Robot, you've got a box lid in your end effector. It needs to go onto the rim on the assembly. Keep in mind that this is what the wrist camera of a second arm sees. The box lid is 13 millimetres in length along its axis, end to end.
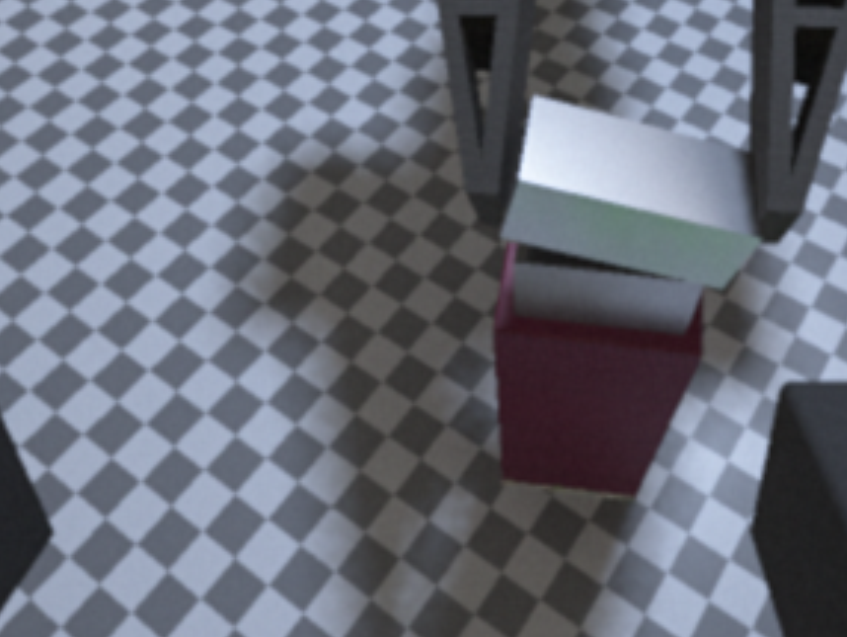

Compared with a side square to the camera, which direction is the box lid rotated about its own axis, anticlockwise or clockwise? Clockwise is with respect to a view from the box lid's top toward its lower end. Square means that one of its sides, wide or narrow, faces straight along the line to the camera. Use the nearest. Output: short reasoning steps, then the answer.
Across its lower end, its midline runs from (507,196) to (719,247)
Square to the camera, that would run from (517,171) to (715,274)
So it's rolled about 18° anticlockwise
=> anticlockwise

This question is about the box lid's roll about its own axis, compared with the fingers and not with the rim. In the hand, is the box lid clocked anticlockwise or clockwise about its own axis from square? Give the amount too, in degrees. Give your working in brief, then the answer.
Across its lower end, its midline runs from (507,196) to (719,247)
Square in the fingers, that would run from (507,195) to (719,248)
So it's rolled about 1° anticlockwise
=> anticlockwise, 1°

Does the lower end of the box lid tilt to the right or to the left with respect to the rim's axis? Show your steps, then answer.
Lower end at (615,222)
10 mm back along its center line: (637,180)
If it were straight, that would be at (622,181)
The difference has a component of 14.1 px to the right
At about 6.97 px/mm, that's 14.1 / 6.97 = 2.0 mm
Its top leans asin(2.0 / 10) = 12° that way, so its lower end points to the left
=> left

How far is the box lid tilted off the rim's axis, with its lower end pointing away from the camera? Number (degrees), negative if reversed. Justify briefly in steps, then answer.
Lower end at (615,222)
10 mm back along its center line: (637,180)
If it were straight, that would be at (622,181)
The difference has a component of 4.3 px further from the camera
At about 5.39 px/mm, that's 4.3 / 5.39 = 0.8 mm
Its top leans asin(0.8 / 10) = 5° that way, so its lower end points nearer to the camera
=> -5
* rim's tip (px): (611,240)
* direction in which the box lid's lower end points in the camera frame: [-0.23, 0.55, 0.81]
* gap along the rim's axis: 8.2 mm
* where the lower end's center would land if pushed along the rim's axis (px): (609,251)
